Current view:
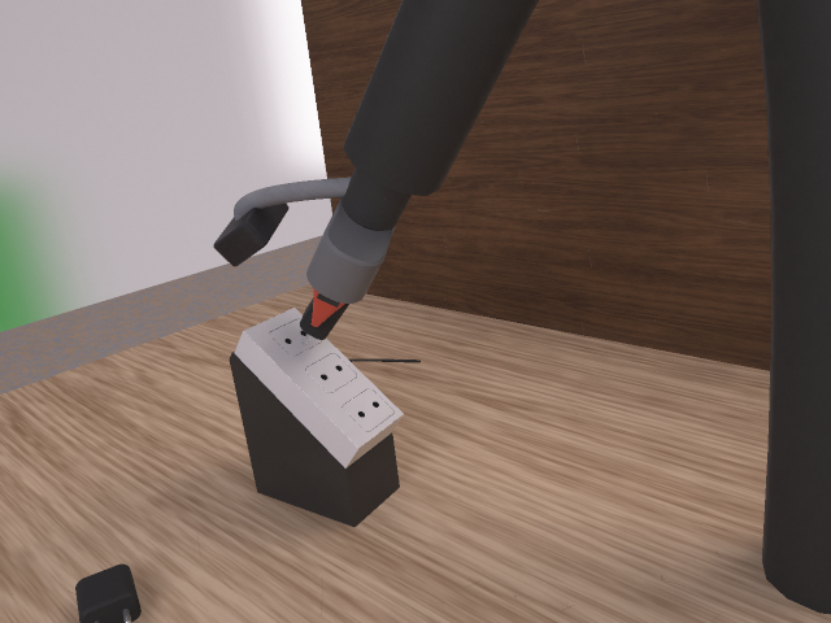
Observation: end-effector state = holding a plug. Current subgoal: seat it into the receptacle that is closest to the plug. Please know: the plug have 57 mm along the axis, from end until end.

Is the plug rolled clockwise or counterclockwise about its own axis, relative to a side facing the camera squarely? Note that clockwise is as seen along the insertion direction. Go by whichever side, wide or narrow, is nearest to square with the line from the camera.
counterclockwise

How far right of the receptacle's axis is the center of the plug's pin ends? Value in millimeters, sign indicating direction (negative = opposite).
+7.7

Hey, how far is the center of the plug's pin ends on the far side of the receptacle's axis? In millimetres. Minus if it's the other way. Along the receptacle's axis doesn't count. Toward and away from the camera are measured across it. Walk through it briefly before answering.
Tip at (306, 336), receptacle at (296, 337)
Gap along the axis ≈ 8.5 mm
Pushed straight in, it lands at (303, 343)
Its miss has a component of 2.8 px towards the camera
Scale that way ≈ 0.81 px/mm
Offset = 2.8 / 0.81 = 3.5 mm
So: -3.5

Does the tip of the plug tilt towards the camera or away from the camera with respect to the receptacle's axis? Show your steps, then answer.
If it were straight, the plug would be seen about 47° from end-on
It's seen about 55° from end-on
Its rear end leans 55 - 47 = 8° away from the camera, so its tip points towards the camera
So: towards

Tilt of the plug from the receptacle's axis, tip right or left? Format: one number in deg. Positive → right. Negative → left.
-7

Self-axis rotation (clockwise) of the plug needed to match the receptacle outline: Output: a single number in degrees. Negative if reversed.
+29

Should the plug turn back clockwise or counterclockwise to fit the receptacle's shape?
clockwise
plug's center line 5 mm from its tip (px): (309, 332)
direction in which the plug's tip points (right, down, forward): [-0.54, 0.70, 0.47]
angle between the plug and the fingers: 10 deg
